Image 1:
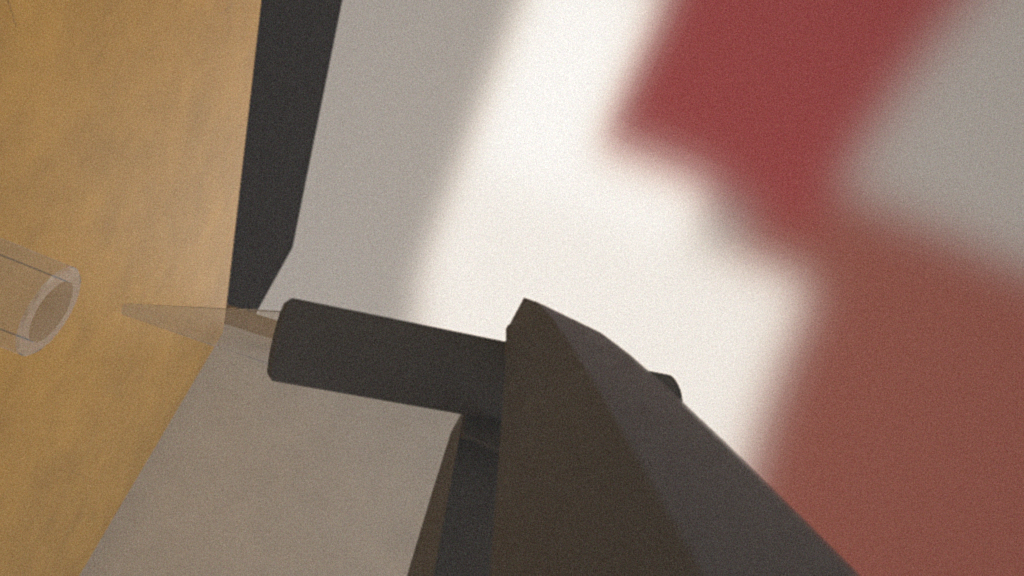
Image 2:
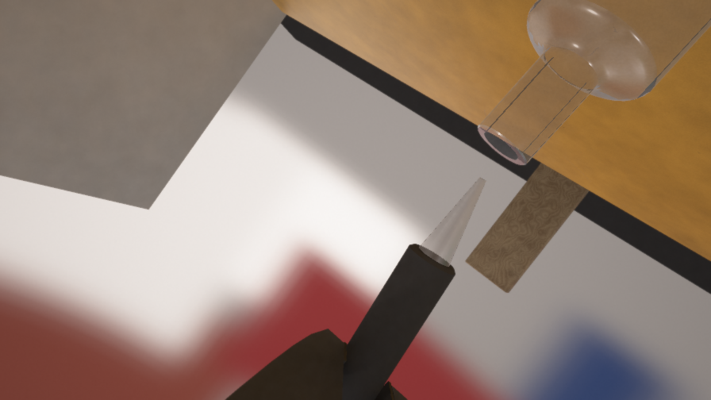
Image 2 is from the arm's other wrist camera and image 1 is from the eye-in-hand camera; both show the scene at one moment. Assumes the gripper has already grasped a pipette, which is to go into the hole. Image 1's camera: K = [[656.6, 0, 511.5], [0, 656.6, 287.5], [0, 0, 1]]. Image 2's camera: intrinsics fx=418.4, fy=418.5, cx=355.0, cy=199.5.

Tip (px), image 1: (123, 308)
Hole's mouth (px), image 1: (51, 311)
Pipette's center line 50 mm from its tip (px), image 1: (404, 362)
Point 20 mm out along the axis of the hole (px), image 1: (169, 357)
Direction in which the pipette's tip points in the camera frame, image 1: [-0.95, -0.21, -0.21]
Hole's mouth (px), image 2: (500, 146)
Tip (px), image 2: (482, 179)
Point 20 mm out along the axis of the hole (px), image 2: (451, 201)
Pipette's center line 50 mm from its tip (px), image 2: (391, 322)
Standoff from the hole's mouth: 9.1 mm
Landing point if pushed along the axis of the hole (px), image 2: (504, 154)
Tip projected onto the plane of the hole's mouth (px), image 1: (70, 287)
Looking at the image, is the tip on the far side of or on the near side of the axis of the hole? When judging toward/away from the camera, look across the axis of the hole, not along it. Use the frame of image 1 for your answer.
Far side
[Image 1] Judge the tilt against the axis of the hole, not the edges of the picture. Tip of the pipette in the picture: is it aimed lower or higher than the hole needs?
lower
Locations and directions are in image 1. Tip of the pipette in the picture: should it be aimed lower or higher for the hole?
higher
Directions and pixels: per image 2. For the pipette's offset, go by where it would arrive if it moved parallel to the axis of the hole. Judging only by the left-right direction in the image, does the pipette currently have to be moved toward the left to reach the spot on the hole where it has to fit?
Yes
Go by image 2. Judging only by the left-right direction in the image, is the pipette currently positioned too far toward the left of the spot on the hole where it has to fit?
No
